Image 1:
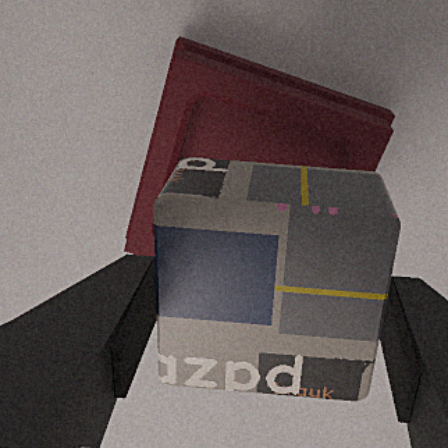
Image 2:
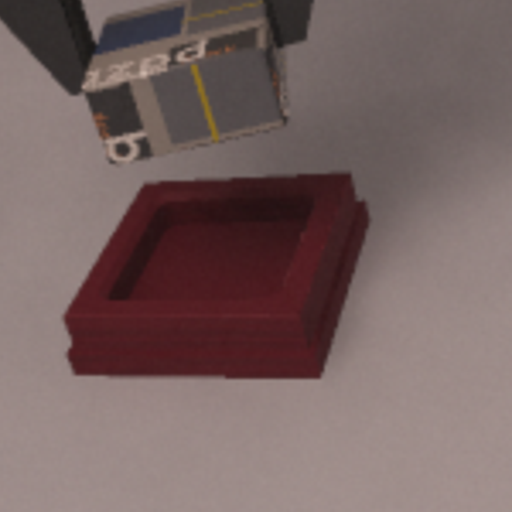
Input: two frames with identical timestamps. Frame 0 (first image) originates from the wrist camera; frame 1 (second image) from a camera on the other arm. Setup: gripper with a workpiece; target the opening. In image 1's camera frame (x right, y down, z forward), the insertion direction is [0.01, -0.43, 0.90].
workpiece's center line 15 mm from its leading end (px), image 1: [270, 289]

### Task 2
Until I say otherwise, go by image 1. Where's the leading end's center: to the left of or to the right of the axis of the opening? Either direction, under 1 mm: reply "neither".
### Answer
right

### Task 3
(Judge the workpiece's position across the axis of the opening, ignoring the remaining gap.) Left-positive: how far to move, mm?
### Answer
6.8 mm
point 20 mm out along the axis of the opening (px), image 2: [193, 178]
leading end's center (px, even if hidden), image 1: [273, 253]
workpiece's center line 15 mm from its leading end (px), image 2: [186, 54]

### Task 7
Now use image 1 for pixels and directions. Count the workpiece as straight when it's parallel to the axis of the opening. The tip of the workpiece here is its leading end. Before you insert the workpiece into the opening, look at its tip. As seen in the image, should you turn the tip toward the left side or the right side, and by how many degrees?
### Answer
The left side, 2 degrees
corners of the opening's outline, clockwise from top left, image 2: [159, 195], [316, 188], [274, 294], [101, 296]
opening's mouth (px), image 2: [212, 241]

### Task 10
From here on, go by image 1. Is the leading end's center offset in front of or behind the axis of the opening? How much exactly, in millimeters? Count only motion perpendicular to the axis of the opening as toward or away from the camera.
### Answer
2.5 mm in front
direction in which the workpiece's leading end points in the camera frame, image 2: [0.18, 0.87, 0.45]
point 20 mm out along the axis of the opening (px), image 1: [248, 225]

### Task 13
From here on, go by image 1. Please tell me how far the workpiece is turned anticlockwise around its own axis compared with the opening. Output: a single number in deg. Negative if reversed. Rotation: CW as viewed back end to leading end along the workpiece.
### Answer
15

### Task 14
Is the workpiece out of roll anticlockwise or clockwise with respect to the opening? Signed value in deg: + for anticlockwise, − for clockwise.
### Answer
15

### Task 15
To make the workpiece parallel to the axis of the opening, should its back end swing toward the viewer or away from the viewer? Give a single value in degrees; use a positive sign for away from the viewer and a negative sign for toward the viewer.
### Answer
1
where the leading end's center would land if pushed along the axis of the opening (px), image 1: [273, 188]
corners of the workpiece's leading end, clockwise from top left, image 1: [180, 158], [381, 174], [354, 336], [181, 322]
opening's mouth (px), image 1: [251, 194]
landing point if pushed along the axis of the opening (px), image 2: [236, 231]
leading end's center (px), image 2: [202, 106]

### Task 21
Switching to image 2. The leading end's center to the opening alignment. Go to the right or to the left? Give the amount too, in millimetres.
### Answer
7.1 mm left

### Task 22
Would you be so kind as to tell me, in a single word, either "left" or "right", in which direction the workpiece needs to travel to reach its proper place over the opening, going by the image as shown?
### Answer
left

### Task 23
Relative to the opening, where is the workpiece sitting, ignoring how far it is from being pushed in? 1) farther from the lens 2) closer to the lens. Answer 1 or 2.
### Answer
1
